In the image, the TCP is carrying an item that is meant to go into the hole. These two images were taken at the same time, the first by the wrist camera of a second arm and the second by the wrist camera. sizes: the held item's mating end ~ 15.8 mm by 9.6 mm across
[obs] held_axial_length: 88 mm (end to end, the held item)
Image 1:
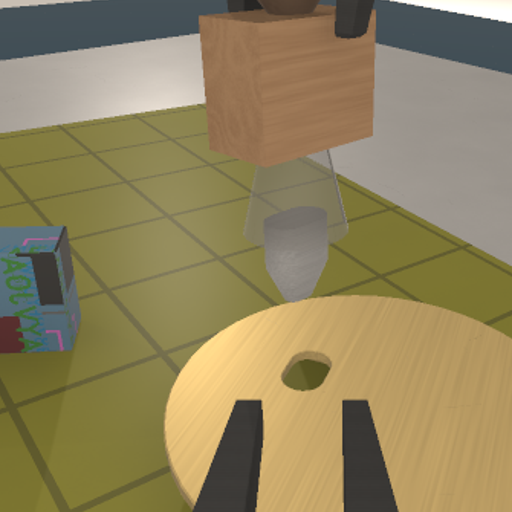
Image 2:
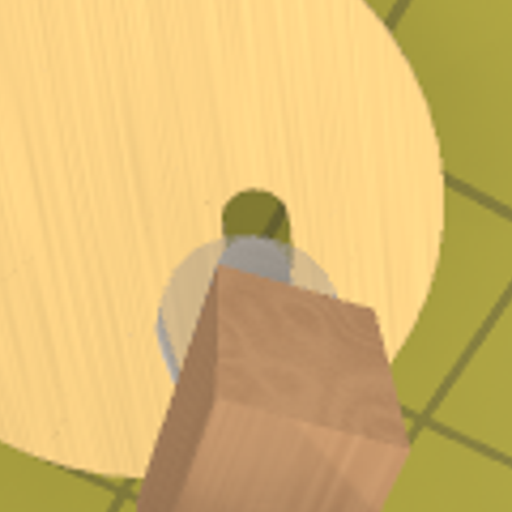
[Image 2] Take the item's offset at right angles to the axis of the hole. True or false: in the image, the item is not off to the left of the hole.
False
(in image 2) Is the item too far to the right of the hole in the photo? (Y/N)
N
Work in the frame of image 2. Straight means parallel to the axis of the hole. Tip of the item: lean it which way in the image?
Right
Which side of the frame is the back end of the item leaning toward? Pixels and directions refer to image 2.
Right
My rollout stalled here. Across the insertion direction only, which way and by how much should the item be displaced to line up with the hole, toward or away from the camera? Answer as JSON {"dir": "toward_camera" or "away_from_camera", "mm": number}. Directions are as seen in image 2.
{"dir": "away_from_camera", "mm": 7.3}
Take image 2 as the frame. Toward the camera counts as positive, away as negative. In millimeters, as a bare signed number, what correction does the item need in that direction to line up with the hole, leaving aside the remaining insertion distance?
-7.3
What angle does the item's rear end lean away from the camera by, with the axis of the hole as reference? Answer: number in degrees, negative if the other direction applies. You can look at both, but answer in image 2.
1
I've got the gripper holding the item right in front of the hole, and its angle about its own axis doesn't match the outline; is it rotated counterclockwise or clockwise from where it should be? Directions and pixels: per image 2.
It's rotated 26° clockwise from where it should be.
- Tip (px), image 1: (298, 295)
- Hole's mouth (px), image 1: (307, 369)
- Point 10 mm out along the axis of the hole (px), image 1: (308, 338)
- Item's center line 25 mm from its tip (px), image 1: (295, 194)
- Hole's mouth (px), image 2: (257, 239)
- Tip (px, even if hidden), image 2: (244, 263)
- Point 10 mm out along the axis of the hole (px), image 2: (254, 264)
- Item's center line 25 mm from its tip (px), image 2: (248, 354)
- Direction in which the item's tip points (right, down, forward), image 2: [-0.06, -0.49, 0.87]
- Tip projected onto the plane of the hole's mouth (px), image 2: (254, 196)
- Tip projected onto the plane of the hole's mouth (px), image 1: (295, 386)
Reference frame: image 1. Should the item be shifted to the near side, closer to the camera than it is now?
No
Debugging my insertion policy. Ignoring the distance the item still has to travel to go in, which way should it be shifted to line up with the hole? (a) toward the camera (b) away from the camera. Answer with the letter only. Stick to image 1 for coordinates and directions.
b
